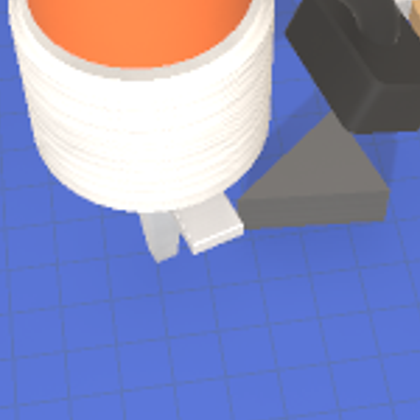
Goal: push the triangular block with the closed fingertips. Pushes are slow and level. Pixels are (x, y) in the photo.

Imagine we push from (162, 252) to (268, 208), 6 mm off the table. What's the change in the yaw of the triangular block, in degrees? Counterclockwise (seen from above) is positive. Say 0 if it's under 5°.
0
